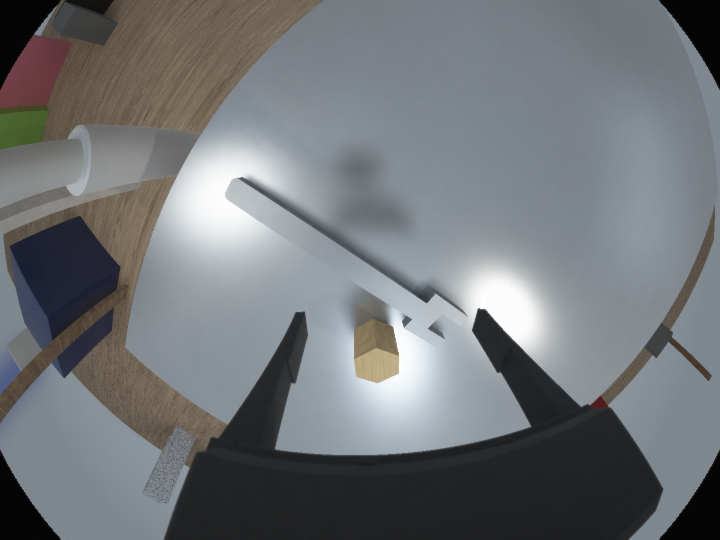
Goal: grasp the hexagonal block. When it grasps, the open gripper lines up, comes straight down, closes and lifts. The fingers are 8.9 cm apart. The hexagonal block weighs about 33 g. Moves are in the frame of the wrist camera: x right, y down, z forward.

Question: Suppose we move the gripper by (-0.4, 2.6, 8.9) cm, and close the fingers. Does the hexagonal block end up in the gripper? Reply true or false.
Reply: false

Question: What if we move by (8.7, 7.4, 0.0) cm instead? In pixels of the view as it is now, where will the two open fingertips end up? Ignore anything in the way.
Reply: (457, 433) and (560, 405)

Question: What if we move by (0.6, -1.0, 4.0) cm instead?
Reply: (328, 296) and (458, 294)

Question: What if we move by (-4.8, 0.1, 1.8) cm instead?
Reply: (238, 315) and (383, 318)

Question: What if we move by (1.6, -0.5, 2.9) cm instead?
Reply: (342, 306) and (477, 303)
